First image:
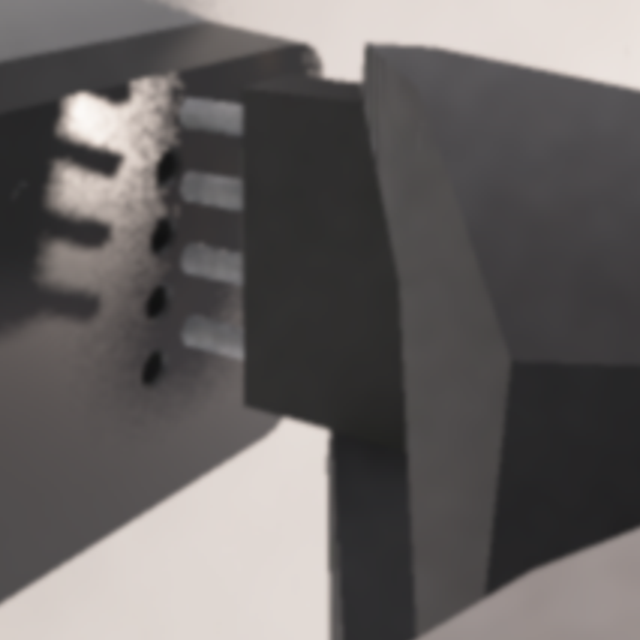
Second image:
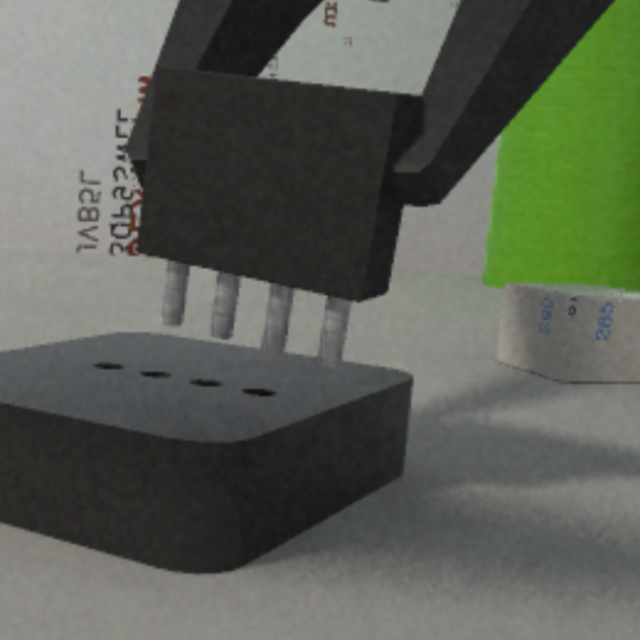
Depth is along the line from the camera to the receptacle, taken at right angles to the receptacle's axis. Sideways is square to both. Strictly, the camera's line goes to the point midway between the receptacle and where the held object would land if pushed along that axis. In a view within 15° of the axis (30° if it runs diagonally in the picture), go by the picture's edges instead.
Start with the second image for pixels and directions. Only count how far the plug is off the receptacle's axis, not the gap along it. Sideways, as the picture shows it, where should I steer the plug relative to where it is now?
Further left

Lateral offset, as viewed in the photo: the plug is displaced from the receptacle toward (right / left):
Right

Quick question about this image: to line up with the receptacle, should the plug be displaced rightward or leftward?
It should be displaced leftward.

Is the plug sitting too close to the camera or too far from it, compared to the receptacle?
Too close

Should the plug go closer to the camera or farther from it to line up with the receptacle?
Farther

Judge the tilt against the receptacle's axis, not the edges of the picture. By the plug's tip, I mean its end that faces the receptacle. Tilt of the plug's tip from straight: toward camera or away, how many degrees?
Away, 5°

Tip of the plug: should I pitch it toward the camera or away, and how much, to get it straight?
Toward, 5°

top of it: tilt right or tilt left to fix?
left

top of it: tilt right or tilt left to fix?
left

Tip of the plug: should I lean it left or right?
Right.
